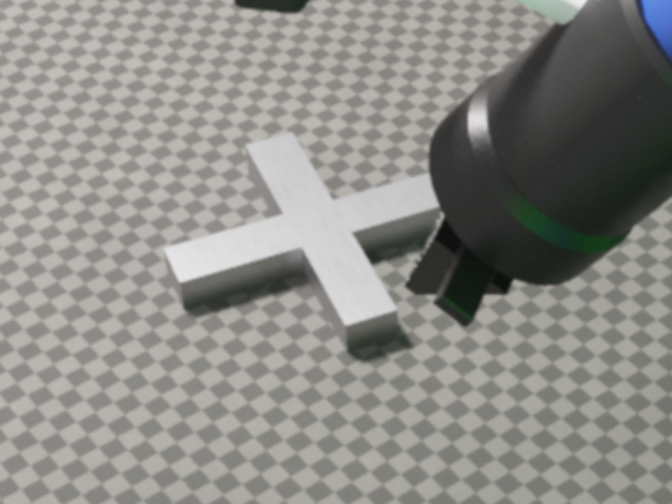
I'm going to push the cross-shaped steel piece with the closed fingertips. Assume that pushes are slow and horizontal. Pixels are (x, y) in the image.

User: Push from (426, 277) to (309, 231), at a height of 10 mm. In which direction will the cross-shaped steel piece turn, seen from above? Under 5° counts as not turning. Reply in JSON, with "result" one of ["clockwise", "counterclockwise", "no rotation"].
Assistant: {"result": "no rotation"}

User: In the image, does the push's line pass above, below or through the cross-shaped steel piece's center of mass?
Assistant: Through it

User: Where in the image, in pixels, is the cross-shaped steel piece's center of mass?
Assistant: (318, 236)
